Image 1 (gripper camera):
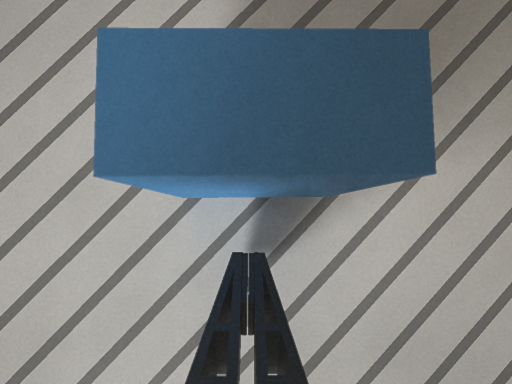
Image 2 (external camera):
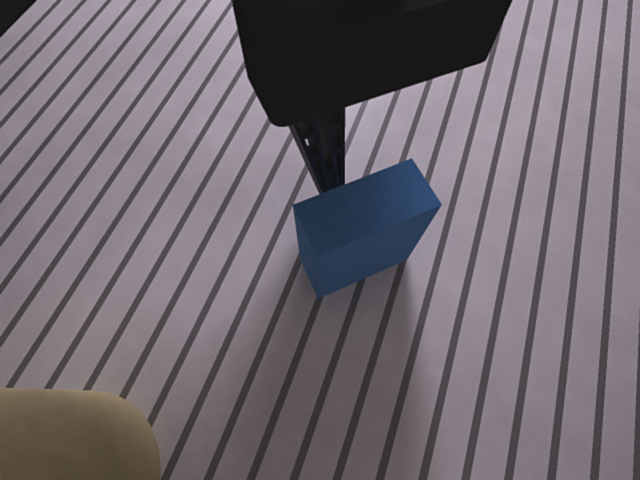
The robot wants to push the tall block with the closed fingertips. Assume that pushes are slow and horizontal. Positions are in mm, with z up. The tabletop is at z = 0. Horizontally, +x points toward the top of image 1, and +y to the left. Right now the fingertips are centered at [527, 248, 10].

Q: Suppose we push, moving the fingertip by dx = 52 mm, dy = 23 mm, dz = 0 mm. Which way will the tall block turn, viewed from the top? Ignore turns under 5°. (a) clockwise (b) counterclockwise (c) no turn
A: a
